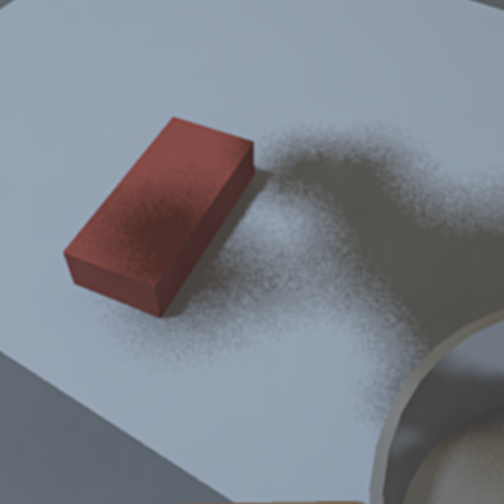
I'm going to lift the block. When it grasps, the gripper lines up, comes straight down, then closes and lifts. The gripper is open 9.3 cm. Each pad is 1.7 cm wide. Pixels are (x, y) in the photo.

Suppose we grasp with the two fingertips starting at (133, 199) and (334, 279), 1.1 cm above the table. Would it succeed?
No.
